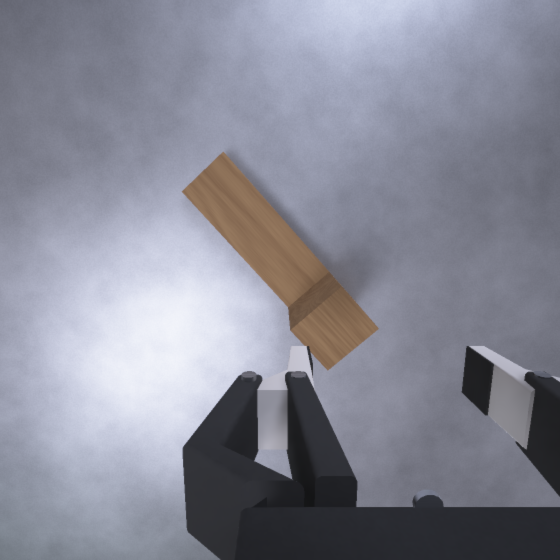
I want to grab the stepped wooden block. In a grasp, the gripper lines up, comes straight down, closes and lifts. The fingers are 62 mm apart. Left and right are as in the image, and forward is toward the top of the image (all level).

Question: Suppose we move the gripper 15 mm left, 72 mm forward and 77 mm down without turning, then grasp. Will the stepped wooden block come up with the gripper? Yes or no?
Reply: No
